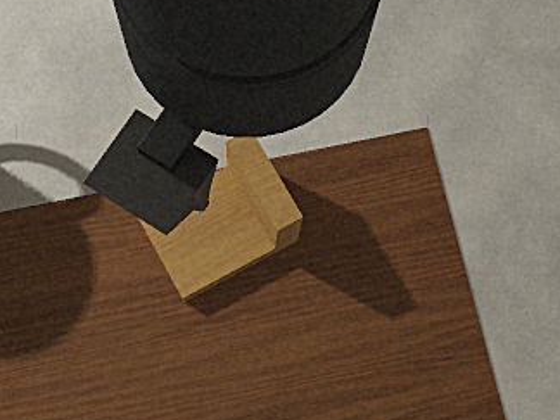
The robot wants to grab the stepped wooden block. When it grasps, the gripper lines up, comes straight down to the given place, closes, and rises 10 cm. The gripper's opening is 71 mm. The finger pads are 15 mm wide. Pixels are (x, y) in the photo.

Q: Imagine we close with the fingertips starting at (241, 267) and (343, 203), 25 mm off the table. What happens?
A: It's held firmly, and lifts cleanly.
